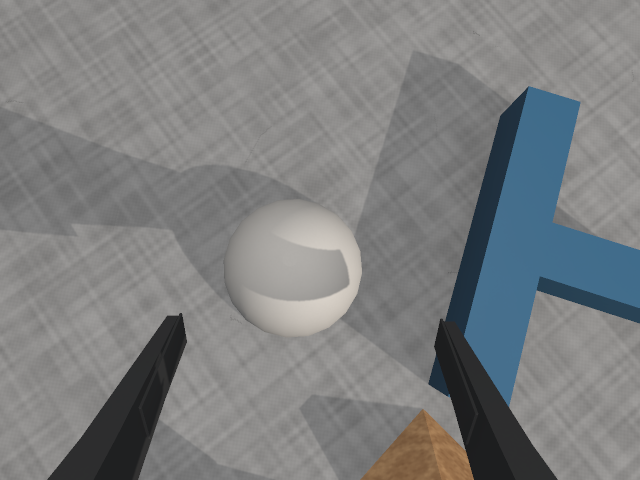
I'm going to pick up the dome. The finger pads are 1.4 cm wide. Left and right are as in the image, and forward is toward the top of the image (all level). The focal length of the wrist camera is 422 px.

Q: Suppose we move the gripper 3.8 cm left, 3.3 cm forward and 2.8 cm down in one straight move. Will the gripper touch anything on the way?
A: Yes.

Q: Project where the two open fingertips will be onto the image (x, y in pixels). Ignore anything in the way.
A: (119, 248) and (328, 253)

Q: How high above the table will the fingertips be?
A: 1.6 cm

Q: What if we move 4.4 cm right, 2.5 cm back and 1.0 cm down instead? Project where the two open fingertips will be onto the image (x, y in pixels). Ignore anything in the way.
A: (308, 394) and (548, 398)

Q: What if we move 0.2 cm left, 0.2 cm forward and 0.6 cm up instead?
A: (174, 322) and (436, 327)

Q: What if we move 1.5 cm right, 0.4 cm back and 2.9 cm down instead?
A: (239, 333) and (451, 337)

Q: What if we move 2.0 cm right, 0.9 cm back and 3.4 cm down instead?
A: (252, 346) and (460, 350)

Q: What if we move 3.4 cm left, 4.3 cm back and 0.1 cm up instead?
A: (77, 456) and (345, 460)

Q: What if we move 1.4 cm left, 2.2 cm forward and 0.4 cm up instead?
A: (144, 266) and (397, 272)

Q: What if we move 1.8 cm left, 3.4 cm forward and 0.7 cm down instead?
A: (146, 236) and (381, 242)

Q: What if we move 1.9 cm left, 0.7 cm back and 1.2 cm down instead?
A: (142, 345) and (378, 350)
